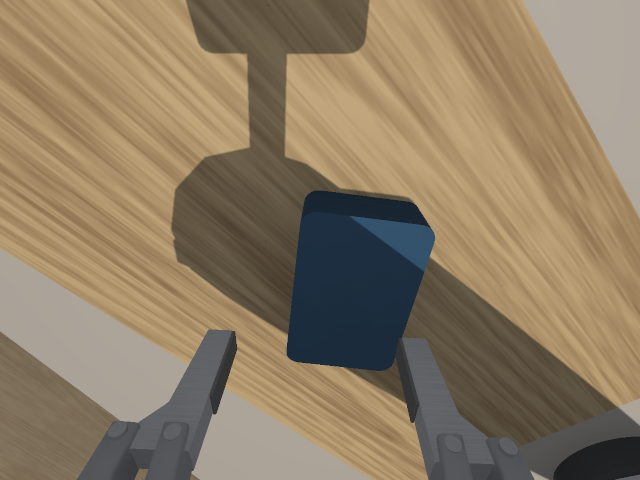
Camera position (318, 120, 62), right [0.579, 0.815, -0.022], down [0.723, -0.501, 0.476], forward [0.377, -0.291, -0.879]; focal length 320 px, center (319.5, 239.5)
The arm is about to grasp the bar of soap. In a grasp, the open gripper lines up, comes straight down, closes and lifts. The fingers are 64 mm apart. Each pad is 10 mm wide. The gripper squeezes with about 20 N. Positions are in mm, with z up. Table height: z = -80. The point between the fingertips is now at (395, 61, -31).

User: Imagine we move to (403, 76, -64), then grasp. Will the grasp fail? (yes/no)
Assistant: no

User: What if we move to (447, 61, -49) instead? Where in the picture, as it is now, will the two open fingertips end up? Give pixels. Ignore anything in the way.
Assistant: (314, 375) and (440, 380)
